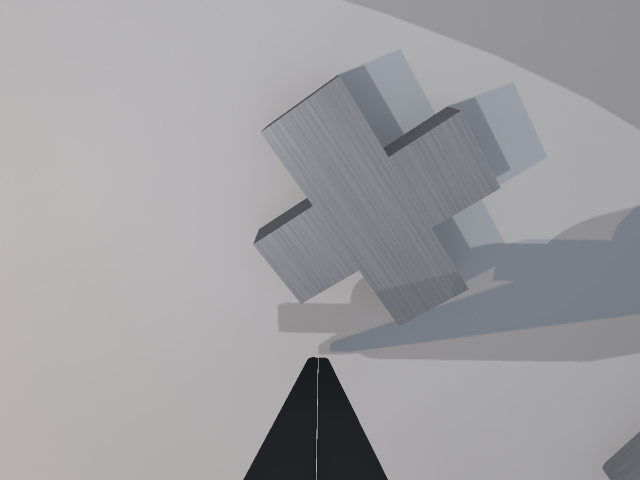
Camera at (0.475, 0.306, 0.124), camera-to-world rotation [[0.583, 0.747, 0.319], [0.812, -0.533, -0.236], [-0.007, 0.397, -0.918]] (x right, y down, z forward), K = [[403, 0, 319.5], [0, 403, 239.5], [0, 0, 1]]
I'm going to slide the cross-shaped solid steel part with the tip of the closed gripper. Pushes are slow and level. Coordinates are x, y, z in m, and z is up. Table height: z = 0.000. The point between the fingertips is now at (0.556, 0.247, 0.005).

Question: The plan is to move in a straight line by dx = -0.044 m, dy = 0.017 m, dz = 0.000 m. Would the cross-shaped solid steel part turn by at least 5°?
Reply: Yes.

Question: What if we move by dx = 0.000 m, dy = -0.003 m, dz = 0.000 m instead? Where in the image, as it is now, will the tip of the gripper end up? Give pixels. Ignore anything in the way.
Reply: (310, 365)
